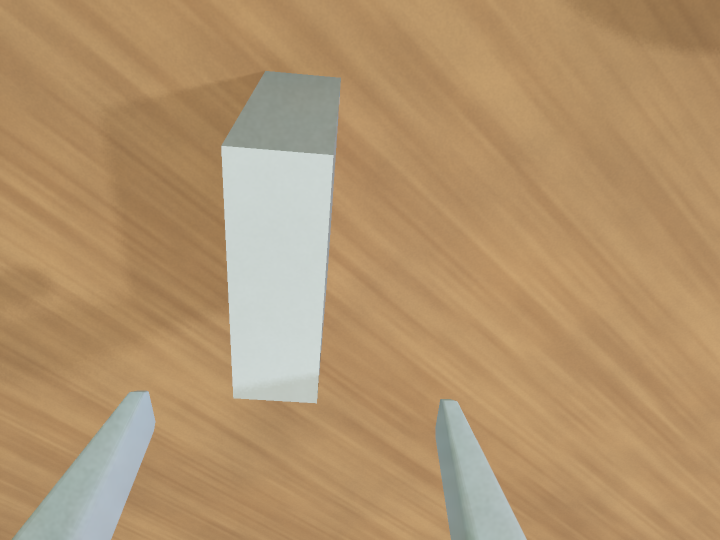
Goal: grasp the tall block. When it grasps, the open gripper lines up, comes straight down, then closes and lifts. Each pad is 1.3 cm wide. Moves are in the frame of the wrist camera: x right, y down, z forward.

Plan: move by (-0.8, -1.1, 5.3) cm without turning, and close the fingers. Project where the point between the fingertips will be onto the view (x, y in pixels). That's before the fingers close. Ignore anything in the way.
(290, 334)

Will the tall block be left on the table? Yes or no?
Yes
